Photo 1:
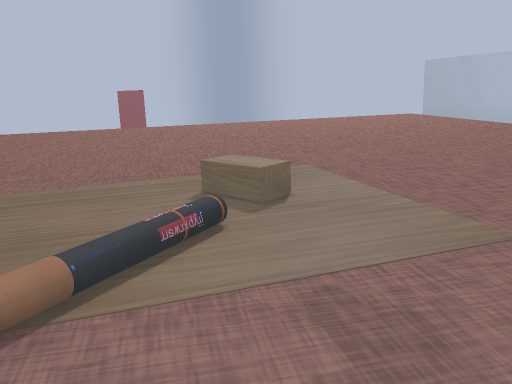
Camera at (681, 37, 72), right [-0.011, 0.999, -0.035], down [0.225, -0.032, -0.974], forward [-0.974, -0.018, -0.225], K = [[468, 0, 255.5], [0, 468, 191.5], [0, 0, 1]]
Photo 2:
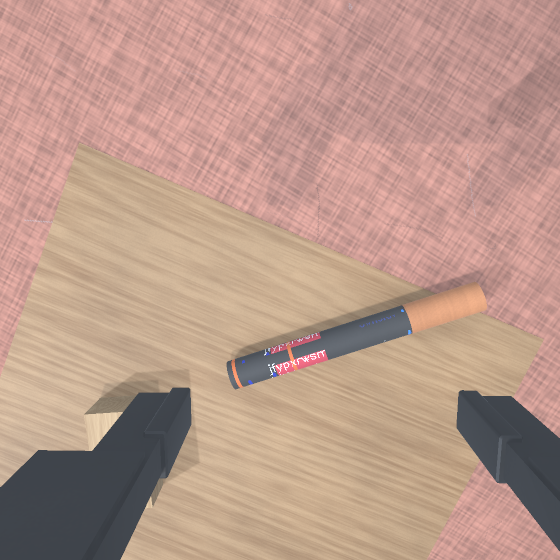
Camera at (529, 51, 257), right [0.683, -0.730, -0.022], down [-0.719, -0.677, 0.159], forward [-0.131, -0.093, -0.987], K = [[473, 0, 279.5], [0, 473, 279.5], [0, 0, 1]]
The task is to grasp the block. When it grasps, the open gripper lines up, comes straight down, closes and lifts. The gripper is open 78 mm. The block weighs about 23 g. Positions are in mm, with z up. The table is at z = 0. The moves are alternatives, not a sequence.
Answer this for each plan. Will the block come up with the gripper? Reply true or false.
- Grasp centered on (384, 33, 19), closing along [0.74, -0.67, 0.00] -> true
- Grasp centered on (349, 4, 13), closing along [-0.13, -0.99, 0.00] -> false
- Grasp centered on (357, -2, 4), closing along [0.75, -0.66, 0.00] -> true
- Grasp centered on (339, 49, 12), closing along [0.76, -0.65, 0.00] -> false
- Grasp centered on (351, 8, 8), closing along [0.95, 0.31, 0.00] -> false
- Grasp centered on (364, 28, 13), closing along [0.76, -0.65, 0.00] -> true
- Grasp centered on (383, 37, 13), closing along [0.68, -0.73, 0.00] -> true
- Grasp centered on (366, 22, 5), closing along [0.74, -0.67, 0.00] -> true
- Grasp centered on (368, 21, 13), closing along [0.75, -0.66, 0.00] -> true
